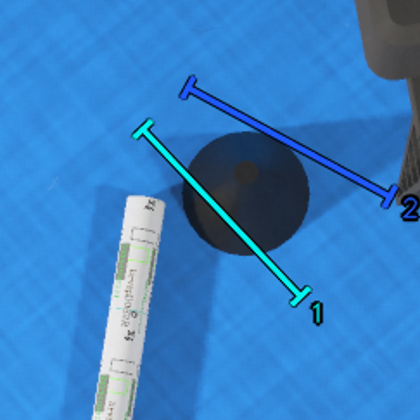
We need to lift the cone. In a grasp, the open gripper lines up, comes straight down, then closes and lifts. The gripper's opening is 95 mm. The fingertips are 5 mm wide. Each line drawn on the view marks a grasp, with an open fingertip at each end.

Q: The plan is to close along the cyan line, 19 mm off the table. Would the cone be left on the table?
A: Yes.
